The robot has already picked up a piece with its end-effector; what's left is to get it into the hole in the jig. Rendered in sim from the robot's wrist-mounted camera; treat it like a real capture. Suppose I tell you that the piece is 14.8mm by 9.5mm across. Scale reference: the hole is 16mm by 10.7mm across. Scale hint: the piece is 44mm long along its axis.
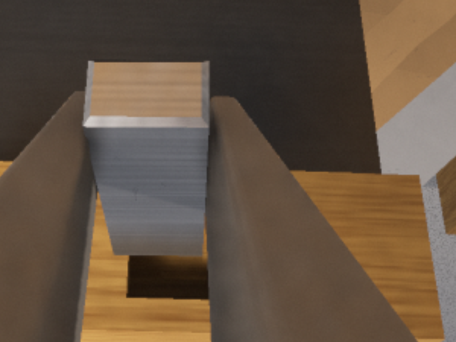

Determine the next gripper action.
Tilt the piece's back end 3.3° right, pivoting on its tip. Shift the piece 0.0028 m right and 0.0025 m towards the camera. Then push it straight in.
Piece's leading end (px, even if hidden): (159, 230)
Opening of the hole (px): (171, 270)
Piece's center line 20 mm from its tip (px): (154, 178)
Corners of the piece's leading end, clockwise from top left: (121, 209), (197, 210), (197, 252), (119, 251)
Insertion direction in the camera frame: [-0.04, 0.48, 0.88]
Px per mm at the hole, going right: 5.5
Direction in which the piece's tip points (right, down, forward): [0.02, 0.48, 0.88]
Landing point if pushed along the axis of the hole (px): (157, 256)
